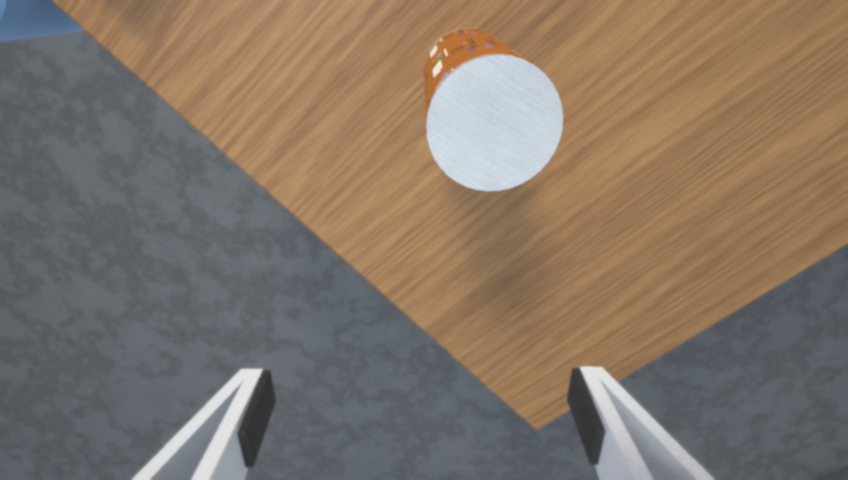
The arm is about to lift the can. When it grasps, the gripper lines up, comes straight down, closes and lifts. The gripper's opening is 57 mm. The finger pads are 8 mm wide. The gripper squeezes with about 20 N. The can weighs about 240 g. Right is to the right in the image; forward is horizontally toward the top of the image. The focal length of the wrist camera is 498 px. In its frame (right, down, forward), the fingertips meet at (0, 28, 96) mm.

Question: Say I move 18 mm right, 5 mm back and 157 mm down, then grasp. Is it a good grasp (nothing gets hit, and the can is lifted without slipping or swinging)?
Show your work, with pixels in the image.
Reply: Open fingertips: (398, 157) and (517, 157)
Their height above the table: 96 mm
Way in: a finger hits the can at (537, 172).
Answer: No.

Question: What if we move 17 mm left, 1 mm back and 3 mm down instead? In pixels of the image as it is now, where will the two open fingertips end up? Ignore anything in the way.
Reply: (192, 376) and (479, 374)

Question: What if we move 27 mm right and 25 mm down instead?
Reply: (412, 309) and (651, 307)
